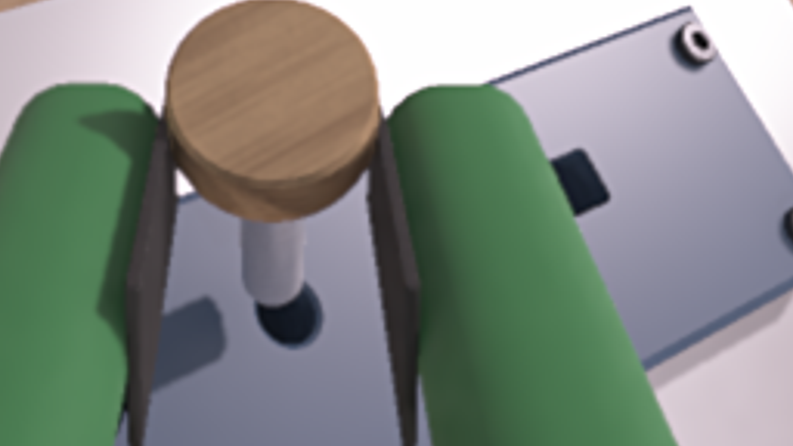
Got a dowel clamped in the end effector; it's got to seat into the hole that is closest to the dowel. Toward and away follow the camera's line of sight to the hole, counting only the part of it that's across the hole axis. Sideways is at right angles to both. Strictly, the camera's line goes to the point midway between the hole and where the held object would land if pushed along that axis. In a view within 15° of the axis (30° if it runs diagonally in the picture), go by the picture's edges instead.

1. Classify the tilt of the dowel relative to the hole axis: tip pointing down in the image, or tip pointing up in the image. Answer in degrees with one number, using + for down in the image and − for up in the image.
17
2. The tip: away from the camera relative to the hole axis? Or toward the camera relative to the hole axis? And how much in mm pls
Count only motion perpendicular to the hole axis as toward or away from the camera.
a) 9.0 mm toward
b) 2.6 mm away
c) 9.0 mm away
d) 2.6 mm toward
d
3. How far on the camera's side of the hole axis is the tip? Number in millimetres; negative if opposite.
2.6
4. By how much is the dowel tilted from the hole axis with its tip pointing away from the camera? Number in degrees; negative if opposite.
21
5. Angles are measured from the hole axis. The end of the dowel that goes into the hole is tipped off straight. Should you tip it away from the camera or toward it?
toward
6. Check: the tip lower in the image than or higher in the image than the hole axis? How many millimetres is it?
higher, 3.6 mm
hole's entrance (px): [288, 310]
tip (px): [272, 276]
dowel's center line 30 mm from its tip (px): [272, 137]
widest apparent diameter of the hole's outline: 69 px
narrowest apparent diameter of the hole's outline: 57 px
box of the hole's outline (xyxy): [258, 278, 318, 344]
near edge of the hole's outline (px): [265, 328]
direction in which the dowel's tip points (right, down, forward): [0.00, 0.55, 0.84]
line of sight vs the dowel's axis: 21 degrees
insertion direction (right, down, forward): [-0.45, 0.50, 0.74]
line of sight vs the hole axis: 34 degrees
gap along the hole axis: 5.1 mm
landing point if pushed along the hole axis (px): [249, 293]
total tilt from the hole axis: 27 degrees
